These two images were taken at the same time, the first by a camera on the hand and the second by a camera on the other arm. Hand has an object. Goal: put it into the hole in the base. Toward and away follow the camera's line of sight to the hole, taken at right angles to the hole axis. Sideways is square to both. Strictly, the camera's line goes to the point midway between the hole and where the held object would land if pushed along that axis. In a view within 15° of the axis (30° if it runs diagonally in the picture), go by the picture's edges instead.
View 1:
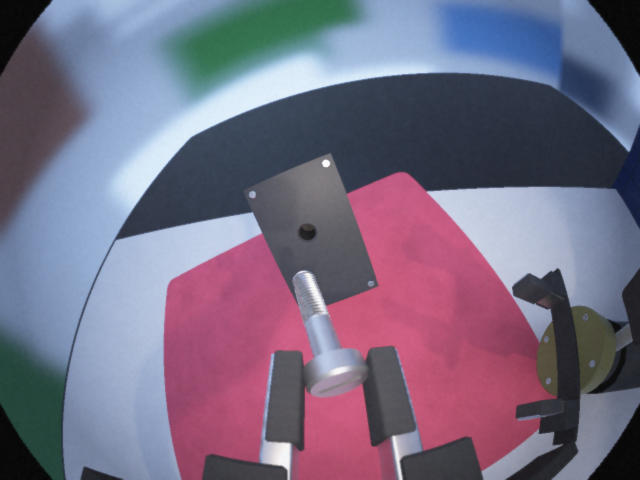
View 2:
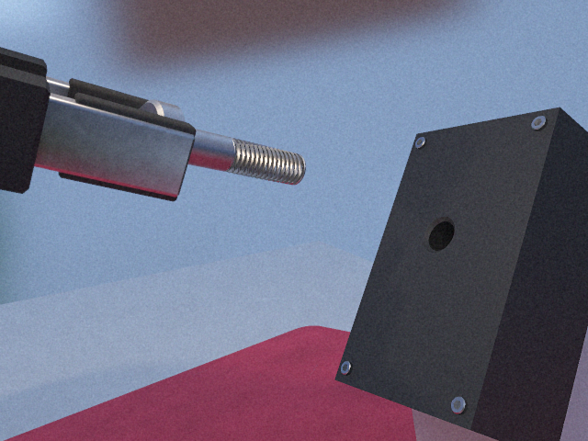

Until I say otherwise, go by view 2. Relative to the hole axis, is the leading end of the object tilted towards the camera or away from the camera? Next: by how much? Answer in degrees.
14° away
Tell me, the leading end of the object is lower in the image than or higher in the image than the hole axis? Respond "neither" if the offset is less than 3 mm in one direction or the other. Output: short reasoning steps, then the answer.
Leading end at (296, 169), hole at (438, 234)
Gap along the axis ≈ 62.3 mm
Pushed straight in, it lands at (430, 247)
Its miss has a component of 15.4 px down in the image
Scale that way ≈ 2.82 px/mm
Offset = 15.4 / 2.82 = 5.5 mm
Final answer: lower
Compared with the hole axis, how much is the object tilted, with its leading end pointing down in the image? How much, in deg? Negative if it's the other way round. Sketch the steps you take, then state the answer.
Leading end at (296, 169)
30 mm back along its center line: (213, 151)
If it were straight, that would be at (213, 122)
The difference has a component of 25.1 px down in the image
At about 3.61 px/mm, that's 25.1 / 3.61 = 7.0 mm
Its tail end leans asin(7.0 / 30) = 13° that way, so its leading end points up in the image
Final answer: -13
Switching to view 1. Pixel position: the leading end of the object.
(303, 279)
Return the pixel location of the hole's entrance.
(307, 233)
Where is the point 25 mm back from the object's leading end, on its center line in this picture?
(317, 321)
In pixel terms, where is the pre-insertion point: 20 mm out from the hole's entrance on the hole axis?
(306, 241)
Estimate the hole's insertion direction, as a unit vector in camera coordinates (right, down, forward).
[-0.02, -0.27, 0.96]
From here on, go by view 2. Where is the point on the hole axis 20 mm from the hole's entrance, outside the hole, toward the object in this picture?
(400, 211)
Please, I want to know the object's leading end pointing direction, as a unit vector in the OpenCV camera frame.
[0.77, 0.11, 0.63]
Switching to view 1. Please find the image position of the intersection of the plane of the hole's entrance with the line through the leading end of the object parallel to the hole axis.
(307, 240)
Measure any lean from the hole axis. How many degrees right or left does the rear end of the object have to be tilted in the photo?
13° left.
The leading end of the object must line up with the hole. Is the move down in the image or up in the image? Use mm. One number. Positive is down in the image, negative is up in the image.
-5.5
